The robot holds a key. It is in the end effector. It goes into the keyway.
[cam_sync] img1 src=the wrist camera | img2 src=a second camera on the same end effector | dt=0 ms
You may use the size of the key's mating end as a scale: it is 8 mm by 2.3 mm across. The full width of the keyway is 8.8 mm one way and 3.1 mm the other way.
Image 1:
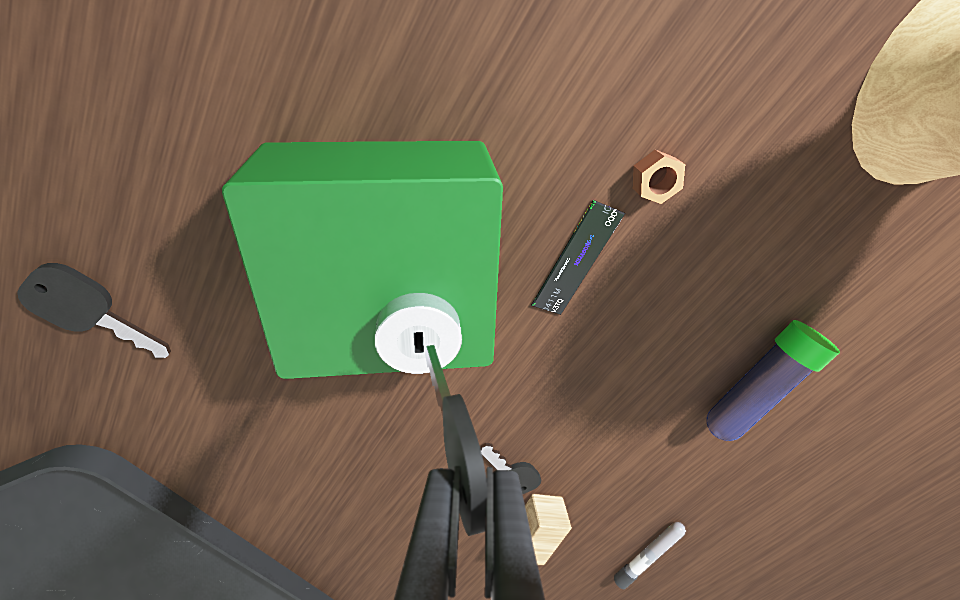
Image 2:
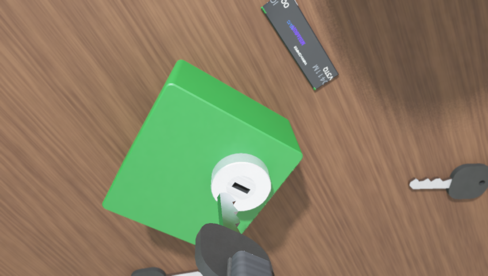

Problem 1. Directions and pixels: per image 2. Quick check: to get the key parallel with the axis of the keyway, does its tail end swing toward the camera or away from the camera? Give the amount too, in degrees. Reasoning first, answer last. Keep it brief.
If it were straight, the key would be seen about 38° from end-on
It's seen about 29° from end-on
Its tail end leans 38 - 29 = 9° toward the camera, so its tip points away from the camera
=> away, 9°

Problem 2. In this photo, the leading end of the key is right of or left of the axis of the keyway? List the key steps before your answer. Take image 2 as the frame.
Tip at (226, 195), keyway at (241, 188)
Gap along the axis ≈ 15.7 mm
Pushed straight in, it lands at (226, 174)
Its miss has a component of 14.3 px left
Scale that way ≈ 2.16 px/mm
Offset = 14.3 / 2.16 = 6.6 mm
=> left

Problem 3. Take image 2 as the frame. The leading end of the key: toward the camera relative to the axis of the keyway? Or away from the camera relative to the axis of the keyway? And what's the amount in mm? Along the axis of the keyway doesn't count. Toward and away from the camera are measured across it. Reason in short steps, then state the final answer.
Image 2: tip at (226, 195), keyway at (241, 188)
Image 1: tip at (428, 349), keyway at (418, 342)
Let g be the gap along the axis, d the offset away from image 2's camera, and s the offset to the right in image 2
s ≈ -6.6 mm
In image 2 it looks 2.6 mm out along the axis: 0.59 g + 0.8 d + 0.03 s = 2.6
In image 1 it looks 2.8 mm across the axis (right is positive): -0.82 d + 0.58 s = 2.8
Solving: g = 15.7 mm, d = -8.1 mm
=> toward, 8.1 mm

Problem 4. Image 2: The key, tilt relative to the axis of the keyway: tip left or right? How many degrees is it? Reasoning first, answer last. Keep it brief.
Tip at (226, 195)
30 mm back along its center line: (232, 239)
If it were straight, that would be at (227, 250)
The difference has a component of 6.0 px right
At about 2.98 px/mm, that's 6.0 / 2.98 = 2.0 mm
Its tail end leans asin(2.0 / 30) = 4° that way, so its tip points left
=> left, 4°
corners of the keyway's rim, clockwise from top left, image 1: (413, 332), (422, 331), (424, 352), (414, 353)
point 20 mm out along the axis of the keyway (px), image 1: (419, 386)
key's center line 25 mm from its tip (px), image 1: (447, 412)
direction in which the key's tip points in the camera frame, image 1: [-0.28, -0.53, 0.80]
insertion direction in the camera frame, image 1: [-0.12, -0.56, 0.82]
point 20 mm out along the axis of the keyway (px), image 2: (243, 216)
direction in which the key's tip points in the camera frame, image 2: [-0.12, -0.33, 0.94]
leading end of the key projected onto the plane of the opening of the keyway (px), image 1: (427, 317)

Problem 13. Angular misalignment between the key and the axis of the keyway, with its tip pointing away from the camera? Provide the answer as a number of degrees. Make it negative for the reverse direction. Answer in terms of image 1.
2

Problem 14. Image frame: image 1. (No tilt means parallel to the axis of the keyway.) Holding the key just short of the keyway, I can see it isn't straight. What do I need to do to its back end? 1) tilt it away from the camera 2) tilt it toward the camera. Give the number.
1
